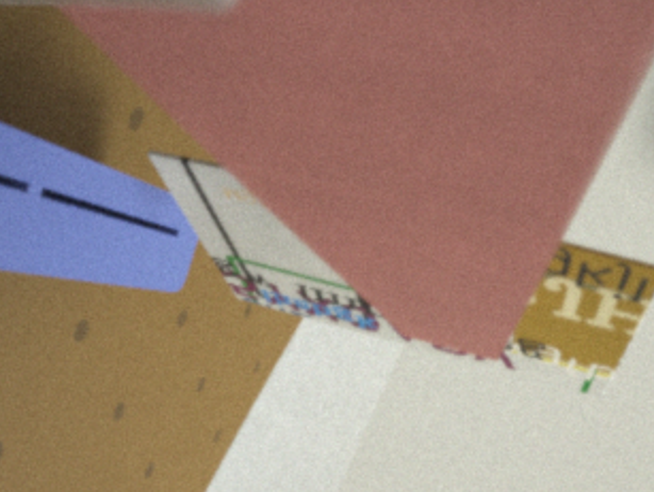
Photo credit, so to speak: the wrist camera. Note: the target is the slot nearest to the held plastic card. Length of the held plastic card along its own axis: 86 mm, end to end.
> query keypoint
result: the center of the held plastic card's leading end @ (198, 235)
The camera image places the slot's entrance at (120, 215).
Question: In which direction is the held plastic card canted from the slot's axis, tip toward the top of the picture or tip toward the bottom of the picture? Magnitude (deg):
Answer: 3° down

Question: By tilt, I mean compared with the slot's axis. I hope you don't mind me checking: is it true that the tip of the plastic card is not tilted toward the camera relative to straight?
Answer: Yes

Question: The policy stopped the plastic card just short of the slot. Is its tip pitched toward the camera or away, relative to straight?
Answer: Its tip is pitched away from the camera.

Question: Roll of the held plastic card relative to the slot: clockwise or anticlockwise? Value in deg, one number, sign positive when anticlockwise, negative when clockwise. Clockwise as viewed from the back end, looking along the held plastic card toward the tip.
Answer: -24

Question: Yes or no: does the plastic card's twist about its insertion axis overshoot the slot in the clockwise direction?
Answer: Yes
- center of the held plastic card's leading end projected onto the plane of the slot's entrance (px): (122, 210)
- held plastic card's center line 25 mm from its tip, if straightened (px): (308, 270)
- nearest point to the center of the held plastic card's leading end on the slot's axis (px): (197, 240)
